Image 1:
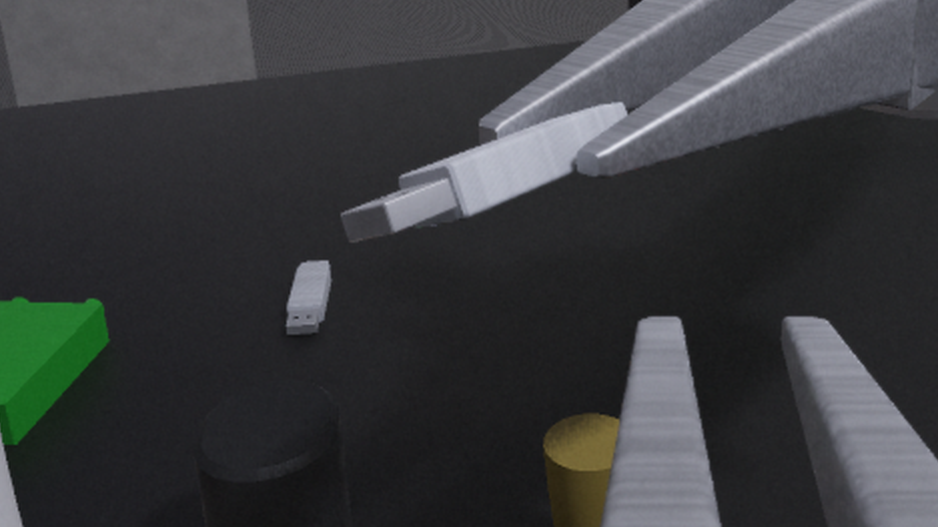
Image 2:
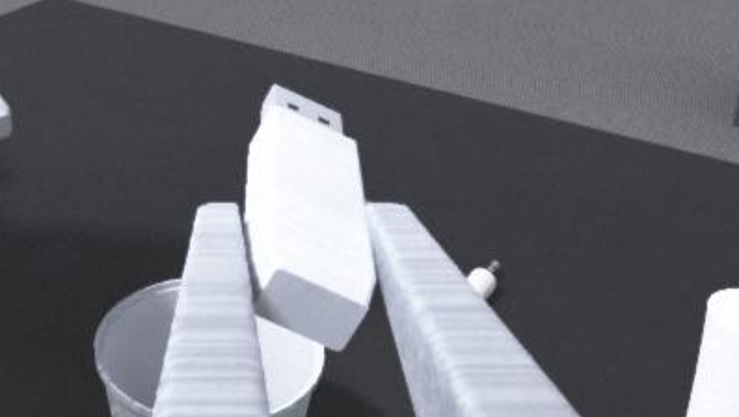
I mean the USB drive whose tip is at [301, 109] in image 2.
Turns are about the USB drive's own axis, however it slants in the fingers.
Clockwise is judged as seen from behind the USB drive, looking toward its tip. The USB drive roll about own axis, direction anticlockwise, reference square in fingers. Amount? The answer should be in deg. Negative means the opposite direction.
-24
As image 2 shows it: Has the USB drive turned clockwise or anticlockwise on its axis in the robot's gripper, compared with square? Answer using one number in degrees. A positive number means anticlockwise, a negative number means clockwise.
-24
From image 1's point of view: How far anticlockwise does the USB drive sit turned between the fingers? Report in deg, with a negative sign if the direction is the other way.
24
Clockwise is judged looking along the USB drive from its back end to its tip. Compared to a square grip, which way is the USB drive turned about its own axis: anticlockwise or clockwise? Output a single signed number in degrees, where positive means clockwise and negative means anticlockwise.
24
